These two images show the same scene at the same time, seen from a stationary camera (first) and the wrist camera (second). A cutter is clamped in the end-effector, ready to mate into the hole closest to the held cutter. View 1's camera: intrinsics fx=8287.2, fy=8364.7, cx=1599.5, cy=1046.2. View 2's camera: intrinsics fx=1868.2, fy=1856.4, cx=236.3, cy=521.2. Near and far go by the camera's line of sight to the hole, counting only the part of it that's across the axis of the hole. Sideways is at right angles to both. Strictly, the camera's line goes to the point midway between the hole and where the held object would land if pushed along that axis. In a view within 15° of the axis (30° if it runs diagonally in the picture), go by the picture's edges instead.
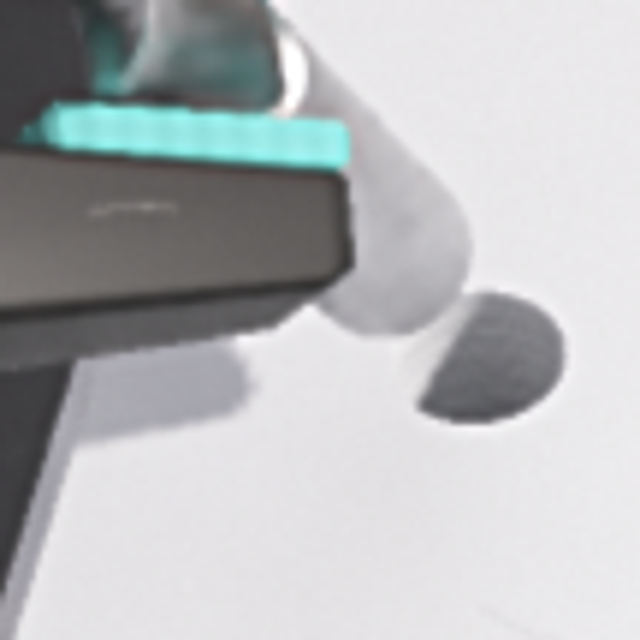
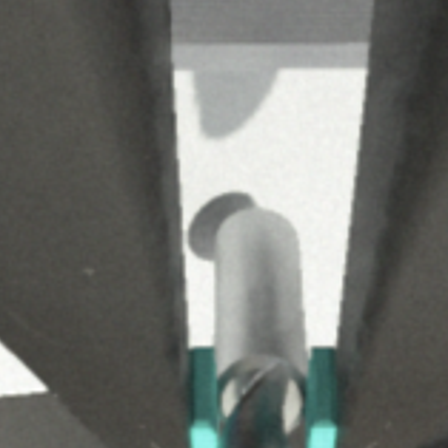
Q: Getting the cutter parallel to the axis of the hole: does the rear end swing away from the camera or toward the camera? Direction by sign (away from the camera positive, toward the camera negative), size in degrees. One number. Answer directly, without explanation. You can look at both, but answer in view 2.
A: 23

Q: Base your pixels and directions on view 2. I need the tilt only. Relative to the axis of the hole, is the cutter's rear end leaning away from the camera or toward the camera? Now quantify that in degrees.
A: 23° toward

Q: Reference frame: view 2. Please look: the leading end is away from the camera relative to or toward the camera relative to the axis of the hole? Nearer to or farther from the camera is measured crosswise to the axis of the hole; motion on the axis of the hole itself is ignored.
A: Toward

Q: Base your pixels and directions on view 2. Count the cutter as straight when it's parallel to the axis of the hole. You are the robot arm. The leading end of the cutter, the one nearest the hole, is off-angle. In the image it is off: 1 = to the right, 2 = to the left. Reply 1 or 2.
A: 1

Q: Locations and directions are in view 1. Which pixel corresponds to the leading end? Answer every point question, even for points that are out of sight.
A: (392, 257)

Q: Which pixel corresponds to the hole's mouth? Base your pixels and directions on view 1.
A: (478, 357)

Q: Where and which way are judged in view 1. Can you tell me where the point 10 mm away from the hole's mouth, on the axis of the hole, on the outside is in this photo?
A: (459, 222)

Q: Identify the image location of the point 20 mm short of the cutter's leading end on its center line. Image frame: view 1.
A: (277, 144)

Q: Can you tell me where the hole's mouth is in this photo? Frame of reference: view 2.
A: (224, 227)

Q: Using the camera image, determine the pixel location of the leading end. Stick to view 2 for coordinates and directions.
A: (257, 242)

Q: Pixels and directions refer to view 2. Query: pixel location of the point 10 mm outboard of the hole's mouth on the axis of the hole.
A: (266, 280)

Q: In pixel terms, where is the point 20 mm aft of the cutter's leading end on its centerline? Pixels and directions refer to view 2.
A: (259, 337)

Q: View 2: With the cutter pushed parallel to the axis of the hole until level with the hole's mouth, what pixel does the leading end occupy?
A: (223, 200)

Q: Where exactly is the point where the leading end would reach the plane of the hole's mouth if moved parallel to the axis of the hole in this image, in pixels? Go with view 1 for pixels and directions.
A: (408, 365)

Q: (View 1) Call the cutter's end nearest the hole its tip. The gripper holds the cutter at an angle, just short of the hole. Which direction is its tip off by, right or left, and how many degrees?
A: Right, 13 degrees

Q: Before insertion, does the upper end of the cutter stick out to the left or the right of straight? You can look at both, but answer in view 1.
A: left
